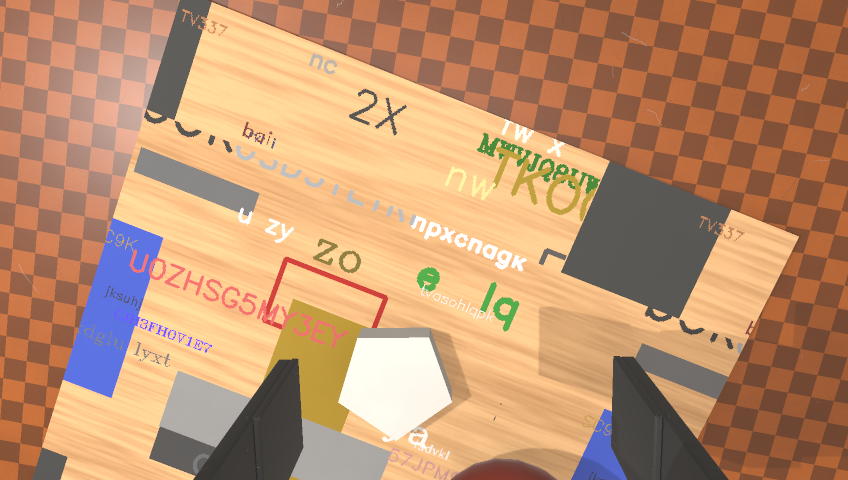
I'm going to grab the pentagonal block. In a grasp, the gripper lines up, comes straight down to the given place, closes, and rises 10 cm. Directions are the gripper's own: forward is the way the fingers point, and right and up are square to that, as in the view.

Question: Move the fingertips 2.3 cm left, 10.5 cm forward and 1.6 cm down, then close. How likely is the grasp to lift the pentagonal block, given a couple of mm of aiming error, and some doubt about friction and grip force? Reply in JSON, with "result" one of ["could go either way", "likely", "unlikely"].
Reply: {"result": "likely"}
